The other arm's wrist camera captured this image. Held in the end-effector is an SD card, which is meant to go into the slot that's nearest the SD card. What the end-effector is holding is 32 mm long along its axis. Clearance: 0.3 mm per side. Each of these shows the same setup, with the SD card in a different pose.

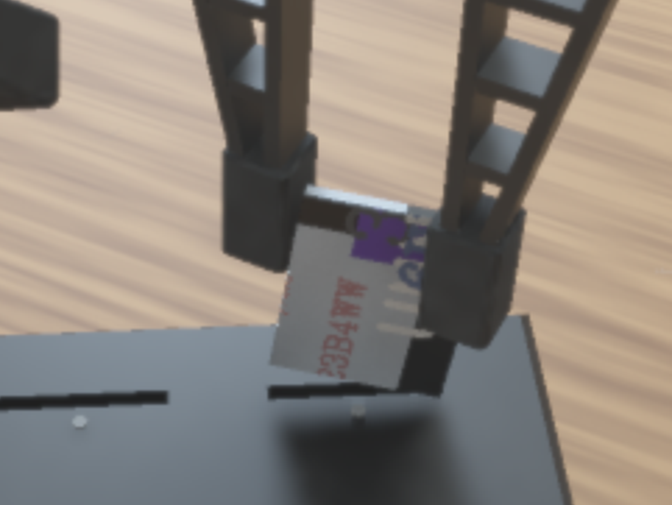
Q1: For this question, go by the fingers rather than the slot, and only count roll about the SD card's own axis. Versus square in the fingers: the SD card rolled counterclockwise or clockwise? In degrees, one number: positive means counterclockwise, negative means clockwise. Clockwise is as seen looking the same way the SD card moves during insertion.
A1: 20
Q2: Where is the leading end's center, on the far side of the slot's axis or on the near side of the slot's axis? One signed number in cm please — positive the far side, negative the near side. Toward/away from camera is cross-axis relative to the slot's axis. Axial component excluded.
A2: 0.0
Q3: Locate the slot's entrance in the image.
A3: (355, 389)
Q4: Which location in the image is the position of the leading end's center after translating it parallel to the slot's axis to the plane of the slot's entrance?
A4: (353, 389)

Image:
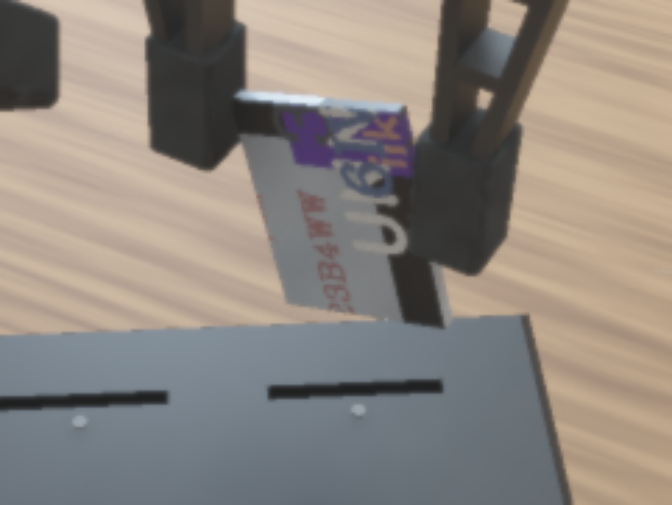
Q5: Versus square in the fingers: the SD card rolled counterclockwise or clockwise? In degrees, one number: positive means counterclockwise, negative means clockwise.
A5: 0
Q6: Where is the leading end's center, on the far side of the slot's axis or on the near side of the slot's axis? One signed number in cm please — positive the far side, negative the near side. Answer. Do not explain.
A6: -0.3
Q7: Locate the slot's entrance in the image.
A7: (355, 389)
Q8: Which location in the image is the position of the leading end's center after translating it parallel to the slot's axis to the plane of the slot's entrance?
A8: (360, 406)

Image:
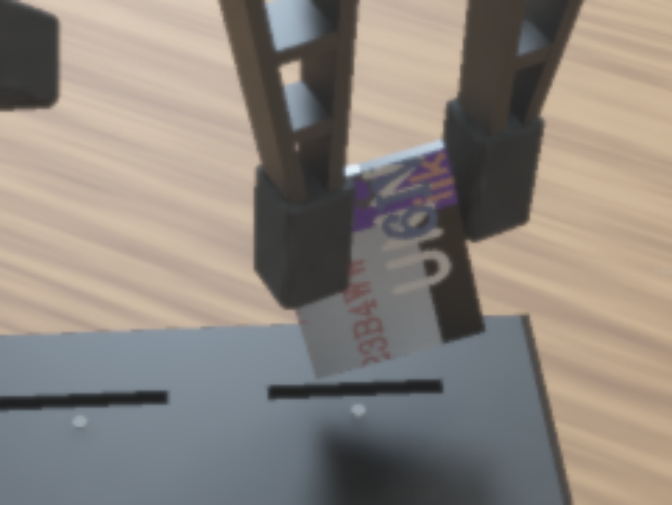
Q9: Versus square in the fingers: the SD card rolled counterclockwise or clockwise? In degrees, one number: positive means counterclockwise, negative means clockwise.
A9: -20
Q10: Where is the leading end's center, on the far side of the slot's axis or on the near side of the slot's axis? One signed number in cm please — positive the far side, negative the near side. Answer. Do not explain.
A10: 0.2
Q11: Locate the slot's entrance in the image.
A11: (355, 389)
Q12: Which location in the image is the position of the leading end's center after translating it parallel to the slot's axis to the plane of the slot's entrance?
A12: (396, 382)

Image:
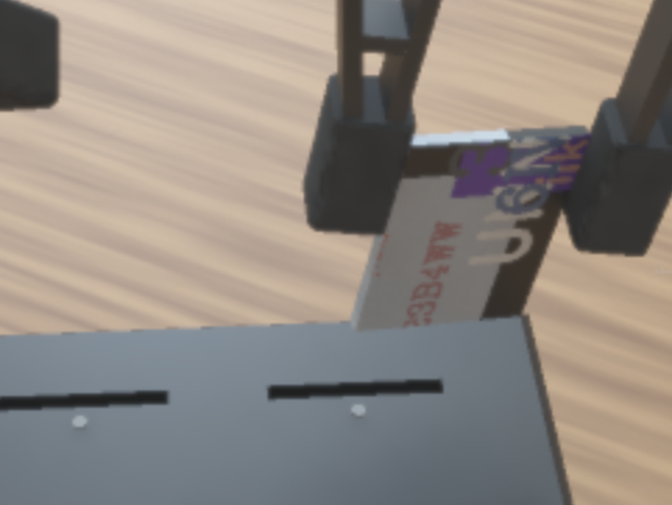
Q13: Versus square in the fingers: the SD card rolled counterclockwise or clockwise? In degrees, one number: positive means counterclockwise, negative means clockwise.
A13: 12
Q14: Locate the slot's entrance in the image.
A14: (355, 389)
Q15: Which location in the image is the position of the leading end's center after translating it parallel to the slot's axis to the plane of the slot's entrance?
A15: (427, 394)

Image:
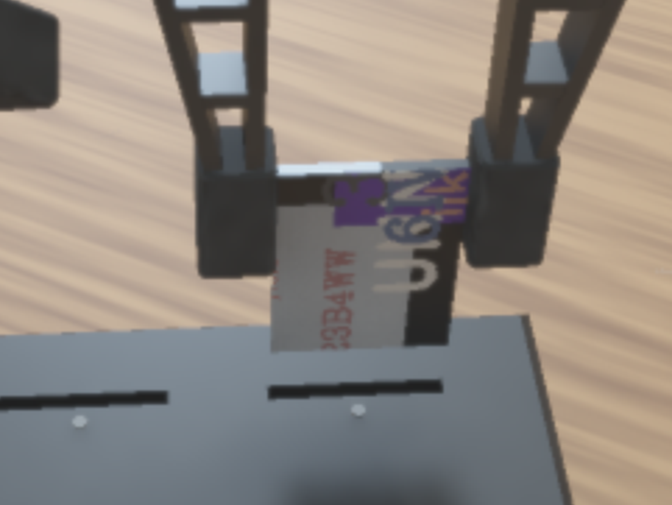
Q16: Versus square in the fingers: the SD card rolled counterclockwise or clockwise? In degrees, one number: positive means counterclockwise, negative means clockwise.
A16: 0
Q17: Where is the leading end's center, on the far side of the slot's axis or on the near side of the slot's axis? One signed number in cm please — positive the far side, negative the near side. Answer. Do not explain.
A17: 0.0
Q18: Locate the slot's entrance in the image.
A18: (355, 389)
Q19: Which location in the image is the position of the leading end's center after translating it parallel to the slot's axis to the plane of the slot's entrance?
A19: (355, 389)

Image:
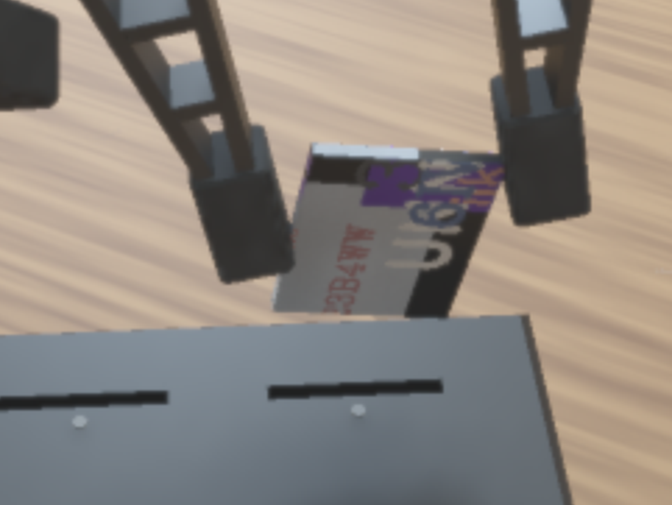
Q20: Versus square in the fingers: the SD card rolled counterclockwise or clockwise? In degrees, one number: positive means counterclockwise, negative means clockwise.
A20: -2
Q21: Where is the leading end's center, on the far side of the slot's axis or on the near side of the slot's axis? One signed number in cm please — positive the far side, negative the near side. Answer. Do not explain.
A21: 0.3
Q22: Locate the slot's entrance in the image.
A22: (355, 389)
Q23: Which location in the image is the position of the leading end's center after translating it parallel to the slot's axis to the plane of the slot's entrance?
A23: (354, 375)

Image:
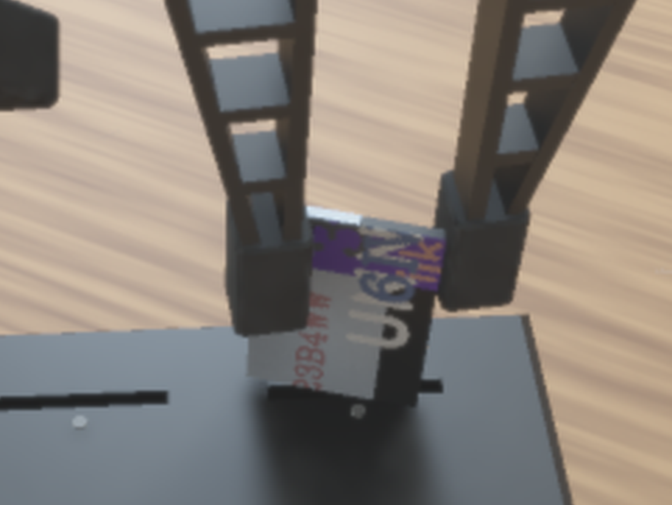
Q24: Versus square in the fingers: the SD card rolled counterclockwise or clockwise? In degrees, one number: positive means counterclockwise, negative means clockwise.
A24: -21
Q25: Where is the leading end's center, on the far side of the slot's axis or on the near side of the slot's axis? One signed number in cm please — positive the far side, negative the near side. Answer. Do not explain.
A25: 0.0
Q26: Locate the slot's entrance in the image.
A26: (355, 389)
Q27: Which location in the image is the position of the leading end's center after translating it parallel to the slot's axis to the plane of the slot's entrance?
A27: (331, 390)

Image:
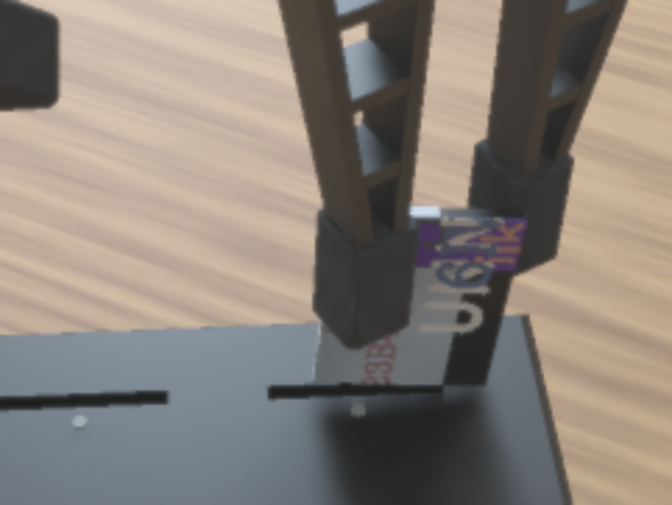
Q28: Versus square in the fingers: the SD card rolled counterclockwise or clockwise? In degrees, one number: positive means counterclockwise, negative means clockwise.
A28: -31
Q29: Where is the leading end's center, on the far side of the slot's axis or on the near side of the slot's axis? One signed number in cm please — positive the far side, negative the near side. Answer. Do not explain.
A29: 0.1
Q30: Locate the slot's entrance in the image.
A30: (355, 389)
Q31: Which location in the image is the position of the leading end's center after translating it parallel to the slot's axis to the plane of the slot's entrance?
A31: (398, 386)
